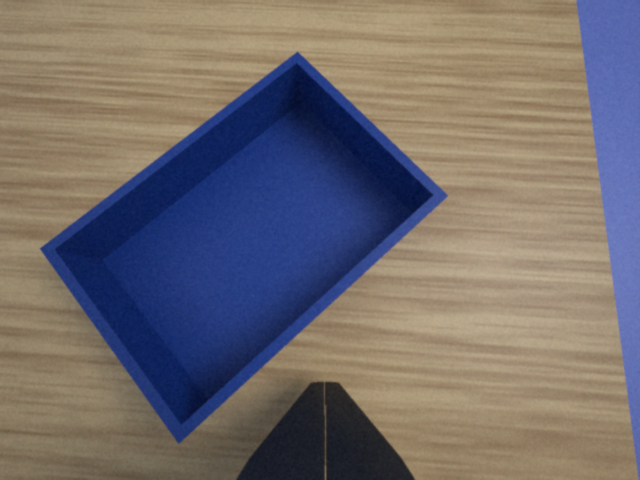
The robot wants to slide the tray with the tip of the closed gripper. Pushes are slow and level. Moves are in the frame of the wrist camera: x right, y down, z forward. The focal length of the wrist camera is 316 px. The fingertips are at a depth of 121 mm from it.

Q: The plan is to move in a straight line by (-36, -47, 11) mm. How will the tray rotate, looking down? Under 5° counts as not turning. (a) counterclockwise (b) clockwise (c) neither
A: b

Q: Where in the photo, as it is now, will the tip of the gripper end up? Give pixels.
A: (239, 260)

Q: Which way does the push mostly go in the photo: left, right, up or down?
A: up

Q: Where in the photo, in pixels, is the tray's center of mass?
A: (256, 233)

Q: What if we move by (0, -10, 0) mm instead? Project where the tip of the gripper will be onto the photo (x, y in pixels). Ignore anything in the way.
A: (324, 360)

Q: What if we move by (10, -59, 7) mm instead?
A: (348, 232)

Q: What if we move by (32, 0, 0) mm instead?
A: (408, 385)

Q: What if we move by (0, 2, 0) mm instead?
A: (324, 390)

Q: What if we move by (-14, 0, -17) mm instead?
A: (282, 409)
